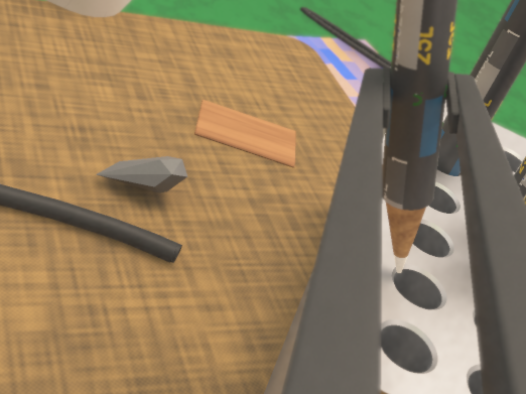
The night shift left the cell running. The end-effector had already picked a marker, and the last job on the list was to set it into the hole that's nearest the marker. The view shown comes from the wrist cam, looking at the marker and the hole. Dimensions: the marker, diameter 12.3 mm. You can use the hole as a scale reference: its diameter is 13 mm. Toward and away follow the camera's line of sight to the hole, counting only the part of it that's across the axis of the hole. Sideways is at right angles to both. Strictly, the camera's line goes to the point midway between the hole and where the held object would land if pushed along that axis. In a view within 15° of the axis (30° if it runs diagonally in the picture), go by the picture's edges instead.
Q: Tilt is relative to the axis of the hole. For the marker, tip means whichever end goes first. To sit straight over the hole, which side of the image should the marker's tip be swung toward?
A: Left
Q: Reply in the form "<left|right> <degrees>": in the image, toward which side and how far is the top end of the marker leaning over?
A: left 18
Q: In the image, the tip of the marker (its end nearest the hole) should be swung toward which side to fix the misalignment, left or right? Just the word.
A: left
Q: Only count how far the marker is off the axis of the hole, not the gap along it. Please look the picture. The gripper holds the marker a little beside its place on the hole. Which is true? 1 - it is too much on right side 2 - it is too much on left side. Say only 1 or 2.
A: 2
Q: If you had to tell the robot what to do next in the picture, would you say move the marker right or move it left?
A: I'd say move it right.
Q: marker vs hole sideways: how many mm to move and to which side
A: 5.9 mm, right
